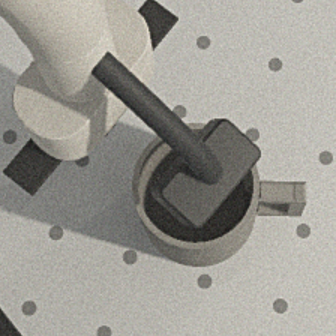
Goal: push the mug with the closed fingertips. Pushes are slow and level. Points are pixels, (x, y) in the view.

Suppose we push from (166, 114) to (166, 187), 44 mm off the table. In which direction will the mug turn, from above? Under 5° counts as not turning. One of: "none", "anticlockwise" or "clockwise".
anticlockwise

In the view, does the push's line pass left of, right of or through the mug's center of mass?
Left of it

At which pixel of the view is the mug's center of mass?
(207, 200)

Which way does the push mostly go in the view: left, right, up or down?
down
